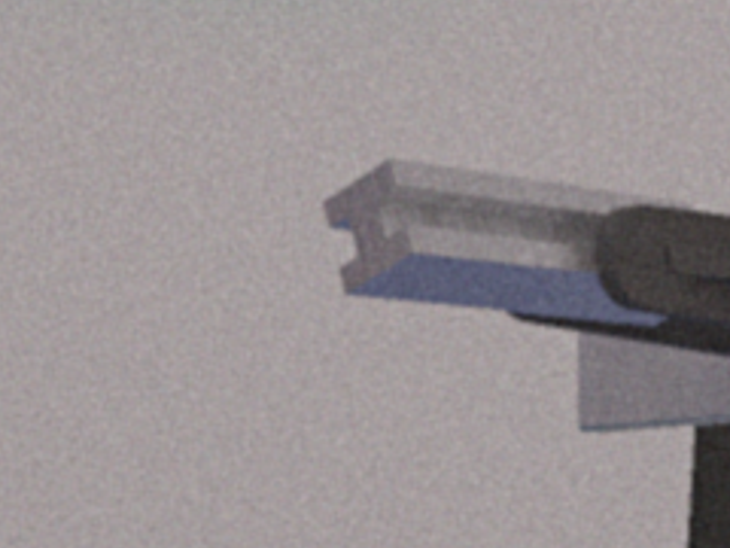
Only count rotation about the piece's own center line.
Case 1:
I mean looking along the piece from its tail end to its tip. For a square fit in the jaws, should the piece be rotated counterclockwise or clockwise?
counterclockwise
